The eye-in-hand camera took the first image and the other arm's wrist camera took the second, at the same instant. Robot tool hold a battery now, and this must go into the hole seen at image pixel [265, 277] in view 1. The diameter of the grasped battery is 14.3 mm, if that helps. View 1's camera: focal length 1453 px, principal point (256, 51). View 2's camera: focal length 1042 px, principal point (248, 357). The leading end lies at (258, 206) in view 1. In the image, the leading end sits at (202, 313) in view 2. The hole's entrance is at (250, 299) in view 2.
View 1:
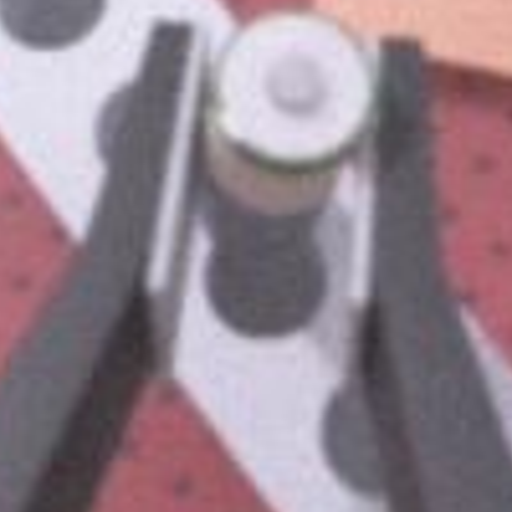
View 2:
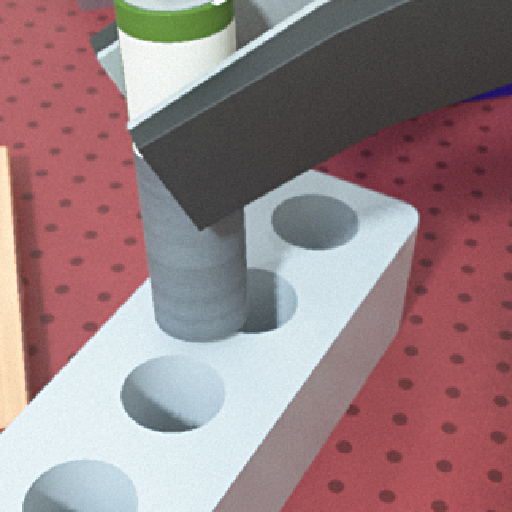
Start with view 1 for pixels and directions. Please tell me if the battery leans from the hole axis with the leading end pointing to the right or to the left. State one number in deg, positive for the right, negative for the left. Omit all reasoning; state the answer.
-5.7
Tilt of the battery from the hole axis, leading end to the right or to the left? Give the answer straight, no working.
Left
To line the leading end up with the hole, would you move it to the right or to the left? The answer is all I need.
Right
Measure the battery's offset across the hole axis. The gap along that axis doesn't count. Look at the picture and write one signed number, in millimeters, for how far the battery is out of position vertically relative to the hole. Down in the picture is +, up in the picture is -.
-8 mm
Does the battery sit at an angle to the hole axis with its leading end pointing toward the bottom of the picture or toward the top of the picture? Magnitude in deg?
Down, 1.6°
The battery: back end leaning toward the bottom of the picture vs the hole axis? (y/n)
No
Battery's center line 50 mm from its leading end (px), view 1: (294, 84)
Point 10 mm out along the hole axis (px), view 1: (262, 265)
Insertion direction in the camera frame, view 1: [0.04, 0.28, 0.96]
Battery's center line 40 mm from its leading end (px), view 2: (179, 65)
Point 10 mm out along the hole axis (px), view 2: (252, 250)
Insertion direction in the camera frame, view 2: [-0.03, 0.69, 0.72]
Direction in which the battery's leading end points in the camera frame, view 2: [0.04, 0.75, 0.67]
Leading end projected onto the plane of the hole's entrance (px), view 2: (202, 317)
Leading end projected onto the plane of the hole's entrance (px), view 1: (258, 207)
